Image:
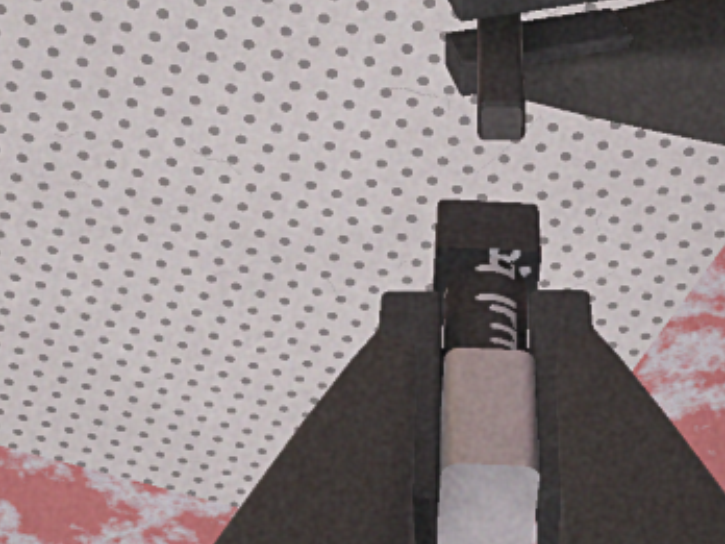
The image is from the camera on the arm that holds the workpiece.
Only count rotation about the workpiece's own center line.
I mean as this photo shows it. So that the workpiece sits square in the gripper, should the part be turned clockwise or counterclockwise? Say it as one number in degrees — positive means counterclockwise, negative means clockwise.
4
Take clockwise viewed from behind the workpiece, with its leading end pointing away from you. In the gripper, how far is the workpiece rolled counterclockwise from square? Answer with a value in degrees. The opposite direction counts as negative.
-4
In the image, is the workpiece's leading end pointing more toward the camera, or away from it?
Away
